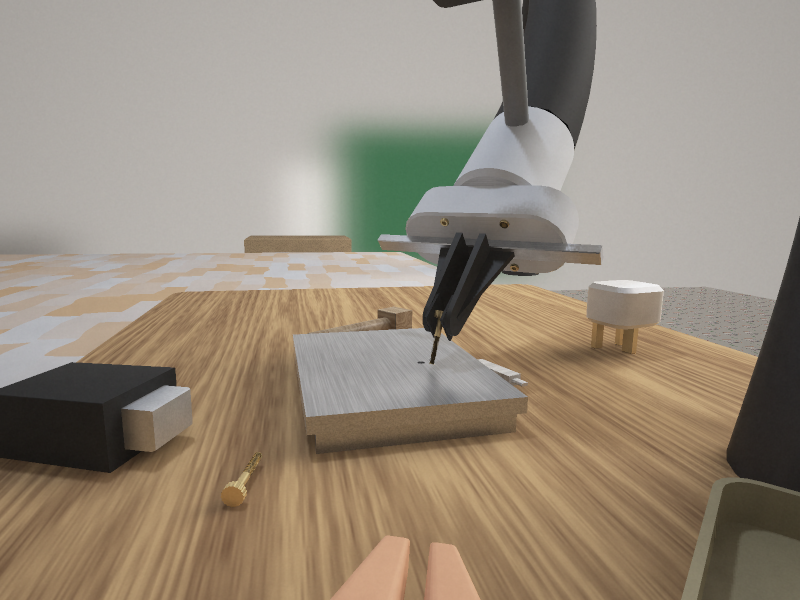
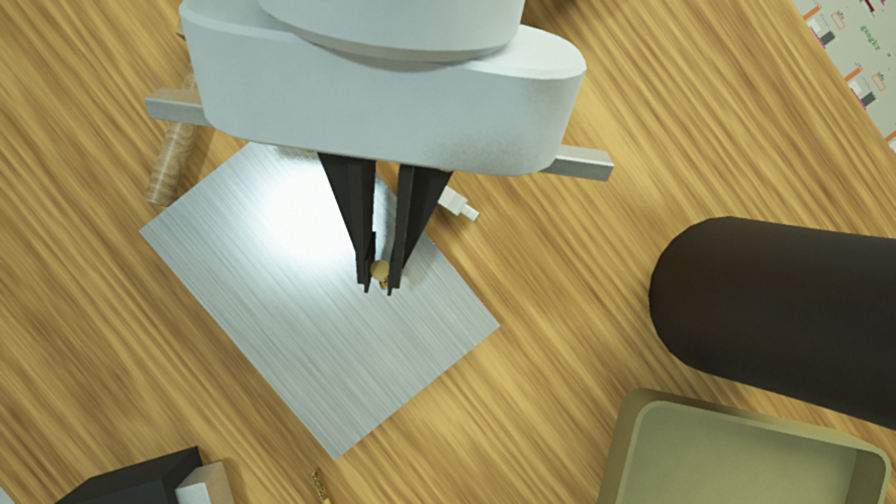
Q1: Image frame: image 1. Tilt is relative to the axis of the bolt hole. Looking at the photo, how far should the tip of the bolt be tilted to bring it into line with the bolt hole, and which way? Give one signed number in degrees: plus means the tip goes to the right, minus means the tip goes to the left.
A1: 10°
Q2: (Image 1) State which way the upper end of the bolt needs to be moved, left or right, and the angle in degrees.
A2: Left, 10 degrees
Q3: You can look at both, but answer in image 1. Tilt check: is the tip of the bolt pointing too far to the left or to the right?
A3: left
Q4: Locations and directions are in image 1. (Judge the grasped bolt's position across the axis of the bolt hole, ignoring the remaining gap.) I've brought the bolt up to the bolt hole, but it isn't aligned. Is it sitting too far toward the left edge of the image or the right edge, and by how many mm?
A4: The right edge, 5 mm
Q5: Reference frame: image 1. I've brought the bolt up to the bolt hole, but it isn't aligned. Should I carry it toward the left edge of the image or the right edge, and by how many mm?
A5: The left edge, 5 mm
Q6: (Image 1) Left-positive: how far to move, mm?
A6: 5 mm
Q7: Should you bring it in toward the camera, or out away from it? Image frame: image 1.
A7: Out away from it
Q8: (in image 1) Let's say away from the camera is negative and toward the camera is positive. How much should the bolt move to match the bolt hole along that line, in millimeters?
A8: -9 mm
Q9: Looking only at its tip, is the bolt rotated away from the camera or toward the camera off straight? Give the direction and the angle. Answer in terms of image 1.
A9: Toward the camera, 19°
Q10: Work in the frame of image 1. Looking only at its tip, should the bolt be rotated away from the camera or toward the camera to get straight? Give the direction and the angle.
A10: Away from the camera, 19°
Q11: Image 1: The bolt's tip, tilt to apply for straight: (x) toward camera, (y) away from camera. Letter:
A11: y
